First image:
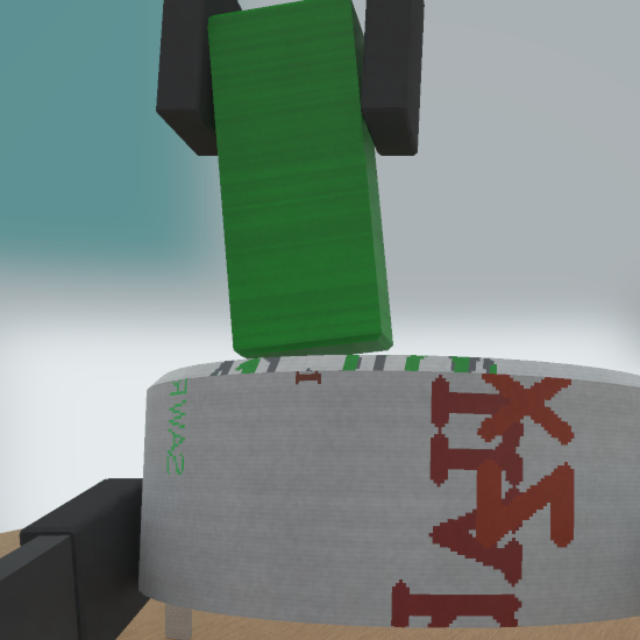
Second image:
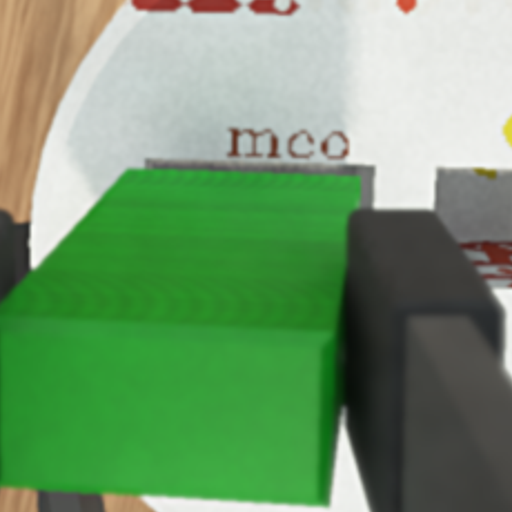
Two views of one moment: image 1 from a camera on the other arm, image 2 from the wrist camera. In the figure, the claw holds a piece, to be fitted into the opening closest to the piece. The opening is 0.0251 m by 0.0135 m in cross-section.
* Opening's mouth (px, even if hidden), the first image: x=324, y=392
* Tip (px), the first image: x=316, y=353
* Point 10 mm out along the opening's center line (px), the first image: x=326, y=332
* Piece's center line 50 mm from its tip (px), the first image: x=291, y=66
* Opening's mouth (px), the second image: x=258, y=222
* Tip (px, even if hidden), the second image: x=242, y=229
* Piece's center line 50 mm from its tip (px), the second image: x=173, y=380
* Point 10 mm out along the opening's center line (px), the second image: x=260, y=243
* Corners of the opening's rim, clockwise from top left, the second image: x=144, y=158, x=376, y=164, x=370, y=285, x=142, y=279
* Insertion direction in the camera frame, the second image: [0.03, -0.17, 0.99]
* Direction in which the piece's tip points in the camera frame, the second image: [0.14, -0.17, 0.98]
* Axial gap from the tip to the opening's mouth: 6.7 mm
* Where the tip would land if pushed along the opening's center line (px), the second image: x=242, y=216
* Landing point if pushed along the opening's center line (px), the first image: x=315, y=393
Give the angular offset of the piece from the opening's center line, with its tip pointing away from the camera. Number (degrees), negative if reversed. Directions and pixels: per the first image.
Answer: -1
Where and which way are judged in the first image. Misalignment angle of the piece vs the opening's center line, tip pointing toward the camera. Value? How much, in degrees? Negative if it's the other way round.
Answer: 1
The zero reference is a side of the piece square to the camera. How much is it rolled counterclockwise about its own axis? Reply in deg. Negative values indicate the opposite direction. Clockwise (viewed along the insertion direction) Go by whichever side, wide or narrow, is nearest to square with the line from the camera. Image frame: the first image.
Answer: -13
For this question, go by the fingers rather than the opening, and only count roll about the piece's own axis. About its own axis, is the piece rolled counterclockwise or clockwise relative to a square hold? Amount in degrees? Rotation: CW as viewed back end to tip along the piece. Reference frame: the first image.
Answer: Clockwise, 1°
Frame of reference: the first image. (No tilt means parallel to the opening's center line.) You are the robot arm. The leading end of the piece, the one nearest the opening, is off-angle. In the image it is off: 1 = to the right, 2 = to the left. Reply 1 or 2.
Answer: 1
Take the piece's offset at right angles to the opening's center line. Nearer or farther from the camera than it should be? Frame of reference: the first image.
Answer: farther
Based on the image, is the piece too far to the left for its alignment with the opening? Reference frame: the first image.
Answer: Yes
